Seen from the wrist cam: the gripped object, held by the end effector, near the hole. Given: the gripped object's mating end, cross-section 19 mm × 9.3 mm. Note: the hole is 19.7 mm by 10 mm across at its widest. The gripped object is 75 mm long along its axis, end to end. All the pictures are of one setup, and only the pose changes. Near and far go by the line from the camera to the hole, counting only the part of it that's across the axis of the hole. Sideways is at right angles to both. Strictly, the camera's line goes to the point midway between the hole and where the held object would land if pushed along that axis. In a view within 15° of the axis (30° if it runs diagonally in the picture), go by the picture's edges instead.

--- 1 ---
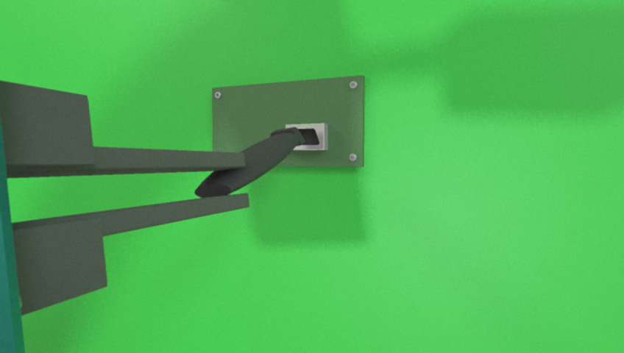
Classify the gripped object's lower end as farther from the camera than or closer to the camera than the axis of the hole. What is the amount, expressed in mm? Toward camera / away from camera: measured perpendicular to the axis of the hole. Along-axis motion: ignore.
0.3 mm closer
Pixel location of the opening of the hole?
[304, 136]
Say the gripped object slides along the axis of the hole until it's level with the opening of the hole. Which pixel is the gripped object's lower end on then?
[304, 136]
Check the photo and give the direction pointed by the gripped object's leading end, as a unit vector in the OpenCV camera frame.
[0.34, -0.38, 0.86]

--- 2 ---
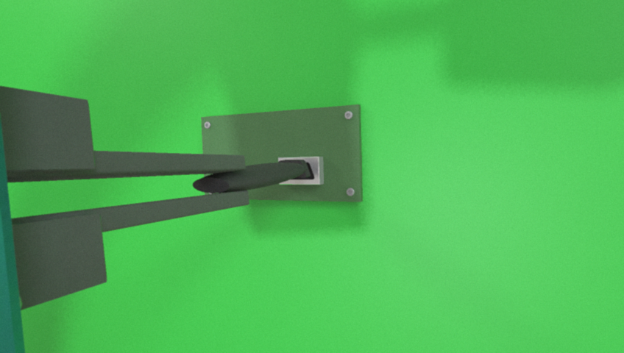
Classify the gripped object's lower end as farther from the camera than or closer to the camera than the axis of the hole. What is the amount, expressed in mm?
0.5 mm closer
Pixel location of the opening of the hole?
[298, 171]
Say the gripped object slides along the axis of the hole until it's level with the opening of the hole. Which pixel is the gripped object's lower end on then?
[298, 167]
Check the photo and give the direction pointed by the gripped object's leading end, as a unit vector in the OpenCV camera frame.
[0.40, -0.12, 0.91]

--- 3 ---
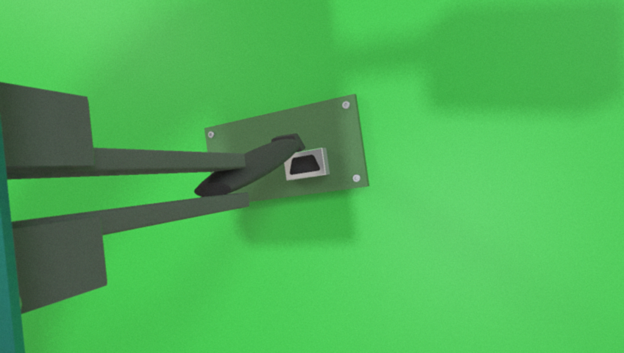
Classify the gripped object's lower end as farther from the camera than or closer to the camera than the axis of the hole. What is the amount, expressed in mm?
3.2 mm farther
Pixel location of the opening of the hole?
[303, 164]
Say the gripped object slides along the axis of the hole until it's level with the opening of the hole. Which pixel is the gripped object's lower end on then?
[299, 142]
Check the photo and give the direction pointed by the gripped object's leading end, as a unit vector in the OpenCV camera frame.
[0.35, -0.33, 0.88]

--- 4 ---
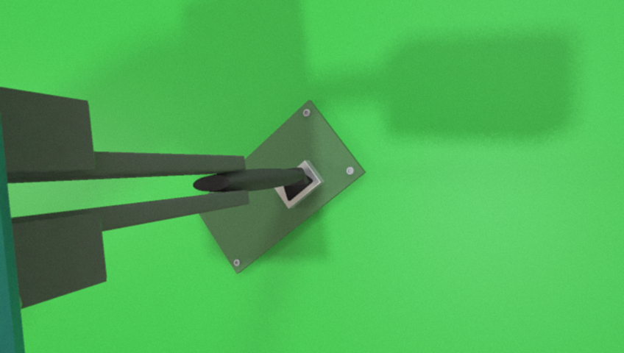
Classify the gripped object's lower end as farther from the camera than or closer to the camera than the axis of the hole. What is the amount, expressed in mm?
0.9 mm closer
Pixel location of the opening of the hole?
[296, 184]
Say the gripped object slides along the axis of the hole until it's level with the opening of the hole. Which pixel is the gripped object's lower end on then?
[296, 176]
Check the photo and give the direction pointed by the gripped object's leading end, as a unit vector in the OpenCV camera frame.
[0.38, -0.04, 0.92]

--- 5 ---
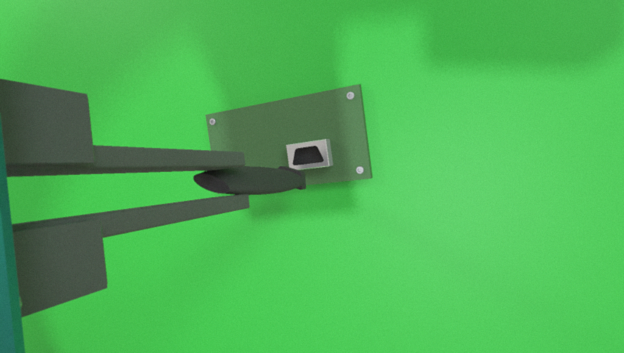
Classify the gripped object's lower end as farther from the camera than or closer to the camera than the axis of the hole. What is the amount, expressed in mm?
5.5 mm farther
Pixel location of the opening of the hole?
[307, 155]
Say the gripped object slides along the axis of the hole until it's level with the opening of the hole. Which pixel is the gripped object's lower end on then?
[302, 174]
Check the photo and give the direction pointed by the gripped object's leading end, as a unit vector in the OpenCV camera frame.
[0.38, -0.04, 0.92]

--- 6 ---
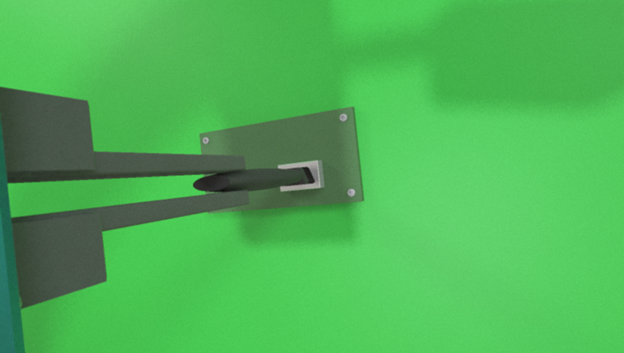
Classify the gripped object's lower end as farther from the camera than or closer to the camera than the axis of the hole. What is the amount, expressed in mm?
0.0 mm
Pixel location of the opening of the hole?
[298, 176]
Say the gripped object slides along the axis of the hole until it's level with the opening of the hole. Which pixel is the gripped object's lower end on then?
[298, 176]
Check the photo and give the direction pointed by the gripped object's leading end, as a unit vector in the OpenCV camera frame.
[0.38, -0.04, 0.92]

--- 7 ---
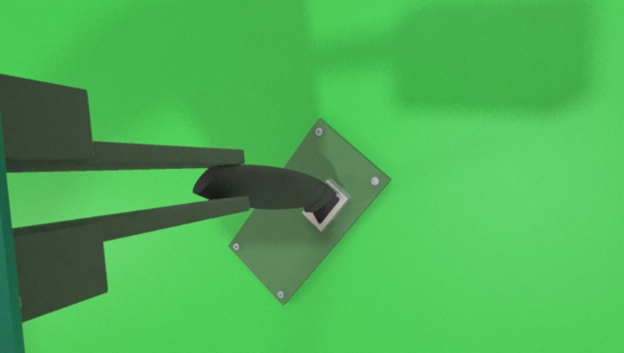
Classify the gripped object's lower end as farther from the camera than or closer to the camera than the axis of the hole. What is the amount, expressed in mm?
5.3 mm closer
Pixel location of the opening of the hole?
[323, 206]
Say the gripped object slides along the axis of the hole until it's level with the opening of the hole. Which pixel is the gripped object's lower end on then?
[328, 195]
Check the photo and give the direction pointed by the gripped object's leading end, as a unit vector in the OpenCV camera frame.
[0.63, 0.12, 0.76]

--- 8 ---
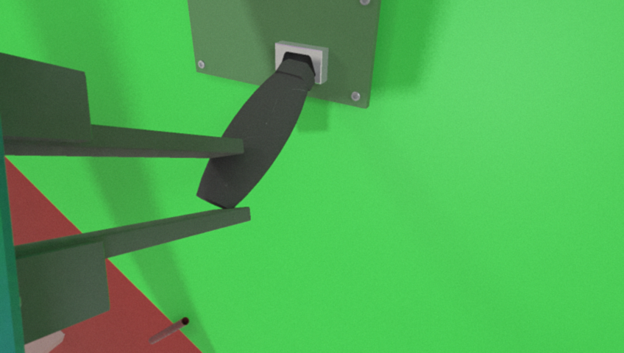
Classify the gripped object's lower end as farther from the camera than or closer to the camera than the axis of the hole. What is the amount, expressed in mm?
1.5 mm closer
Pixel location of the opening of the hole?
[297, 63]
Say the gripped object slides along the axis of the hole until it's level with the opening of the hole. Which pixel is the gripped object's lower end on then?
[301, 65]
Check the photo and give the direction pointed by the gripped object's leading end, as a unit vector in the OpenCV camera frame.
[0.44, -0.82, 0.36]
